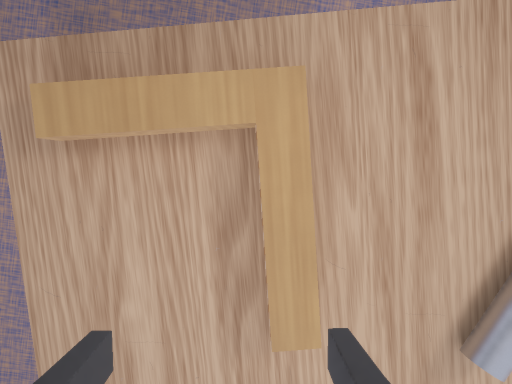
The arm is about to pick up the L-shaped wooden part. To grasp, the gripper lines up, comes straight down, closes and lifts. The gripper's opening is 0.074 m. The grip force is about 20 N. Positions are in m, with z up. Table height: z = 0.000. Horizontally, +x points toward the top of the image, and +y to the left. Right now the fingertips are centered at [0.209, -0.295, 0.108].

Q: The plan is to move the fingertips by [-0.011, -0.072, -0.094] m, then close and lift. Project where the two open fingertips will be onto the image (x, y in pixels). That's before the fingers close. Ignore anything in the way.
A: [290, 285] and [408, 284]

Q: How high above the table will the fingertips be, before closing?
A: 0.014 m

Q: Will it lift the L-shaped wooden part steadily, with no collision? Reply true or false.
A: false

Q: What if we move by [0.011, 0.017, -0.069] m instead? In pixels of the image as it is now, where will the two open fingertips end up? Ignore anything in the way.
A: [130, 262] and [267, 261]

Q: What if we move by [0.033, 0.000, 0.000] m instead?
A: [109, 257] and [329, 256]
